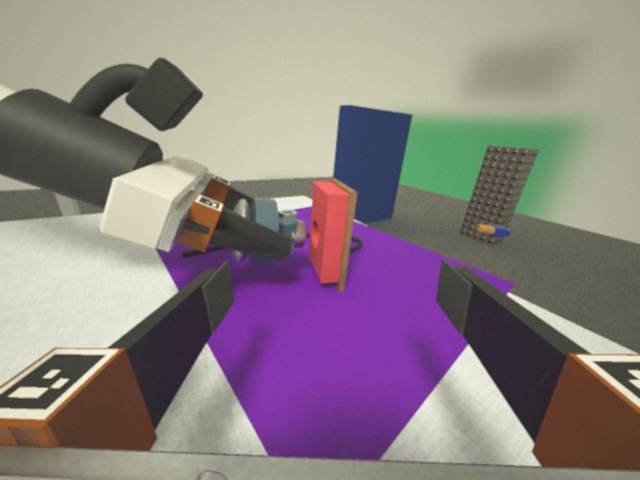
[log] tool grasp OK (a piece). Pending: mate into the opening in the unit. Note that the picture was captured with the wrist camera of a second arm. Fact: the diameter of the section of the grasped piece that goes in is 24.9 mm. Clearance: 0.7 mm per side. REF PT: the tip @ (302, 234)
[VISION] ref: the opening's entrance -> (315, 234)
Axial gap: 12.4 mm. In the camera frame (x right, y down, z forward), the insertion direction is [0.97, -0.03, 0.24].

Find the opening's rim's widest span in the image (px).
28 px

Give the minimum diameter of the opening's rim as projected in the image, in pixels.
7 px

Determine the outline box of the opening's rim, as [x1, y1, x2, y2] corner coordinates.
[311, 220, 318, 248]

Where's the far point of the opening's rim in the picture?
(311, 234)

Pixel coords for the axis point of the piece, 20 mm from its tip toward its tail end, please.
(280, 232)

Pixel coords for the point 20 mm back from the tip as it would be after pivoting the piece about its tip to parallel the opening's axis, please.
(280, 234)

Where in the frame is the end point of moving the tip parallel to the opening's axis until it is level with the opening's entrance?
(315, 233)

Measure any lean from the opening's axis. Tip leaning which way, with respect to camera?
Away from the camera.

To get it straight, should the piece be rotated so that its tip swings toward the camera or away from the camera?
Toward the camera

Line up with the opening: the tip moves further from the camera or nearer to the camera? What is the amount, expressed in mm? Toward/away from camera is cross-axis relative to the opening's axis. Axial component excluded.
Unclear from this view: somewhere between 11.0 mm nearer and 5.0 mm further. I'd look again from closer, or from another side.

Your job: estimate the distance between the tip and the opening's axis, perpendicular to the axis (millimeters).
2.0 mm
